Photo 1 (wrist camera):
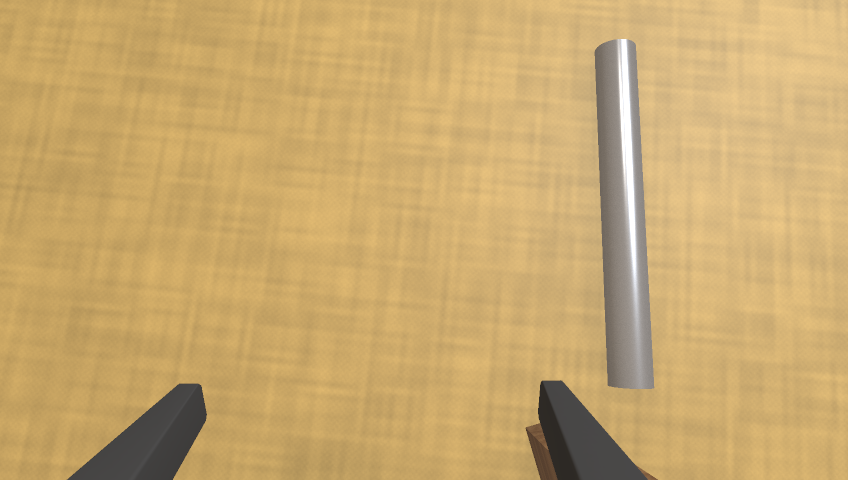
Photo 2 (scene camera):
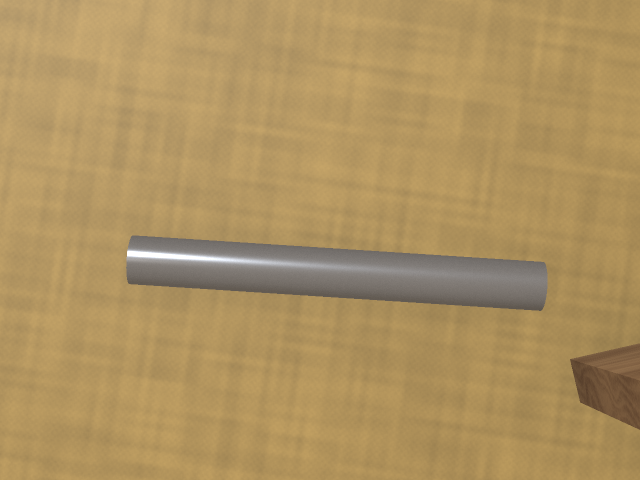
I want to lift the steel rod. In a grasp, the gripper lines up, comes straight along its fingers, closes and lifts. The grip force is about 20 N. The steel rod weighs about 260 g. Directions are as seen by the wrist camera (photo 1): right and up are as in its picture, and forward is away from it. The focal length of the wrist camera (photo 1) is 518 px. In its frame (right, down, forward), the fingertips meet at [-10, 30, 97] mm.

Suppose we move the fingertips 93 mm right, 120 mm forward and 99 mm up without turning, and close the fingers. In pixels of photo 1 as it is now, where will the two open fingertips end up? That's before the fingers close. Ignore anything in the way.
[547, 75] and [697, 74]

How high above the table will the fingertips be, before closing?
18 mm

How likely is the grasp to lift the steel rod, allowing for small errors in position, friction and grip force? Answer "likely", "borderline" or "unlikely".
unlikely

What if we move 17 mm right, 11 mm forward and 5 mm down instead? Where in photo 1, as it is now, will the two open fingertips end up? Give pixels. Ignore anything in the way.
[305, 408] and [606, 405]

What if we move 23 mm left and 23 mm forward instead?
[148, 369] and [419, 367]

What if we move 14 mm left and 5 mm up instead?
[127, 372] and [462, 369]

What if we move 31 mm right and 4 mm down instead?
[370, 420] and [705, 417]

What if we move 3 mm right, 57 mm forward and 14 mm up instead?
[294, 294] and [506, 292]
